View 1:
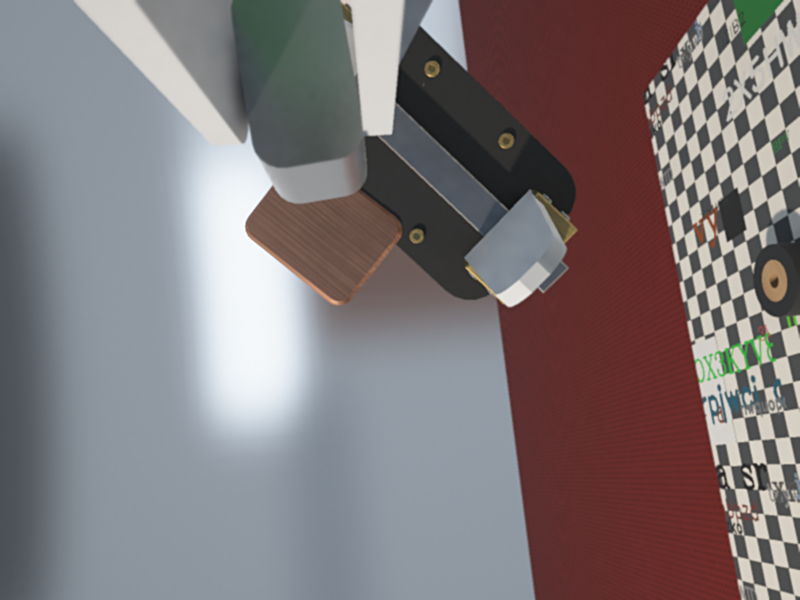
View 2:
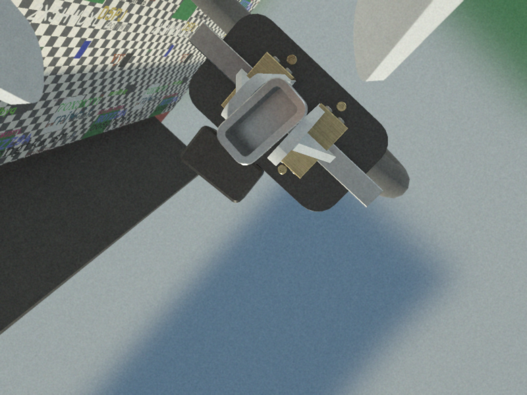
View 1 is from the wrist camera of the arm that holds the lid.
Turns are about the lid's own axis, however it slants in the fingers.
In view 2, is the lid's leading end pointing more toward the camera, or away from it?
Toward

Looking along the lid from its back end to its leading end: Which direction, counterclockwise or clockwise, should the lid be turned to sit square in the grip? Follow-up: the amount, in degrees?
6.0° clockwise

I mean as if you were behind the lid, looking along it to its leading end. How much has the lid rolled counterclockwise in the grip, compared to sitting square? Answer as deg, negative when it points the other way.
6.0
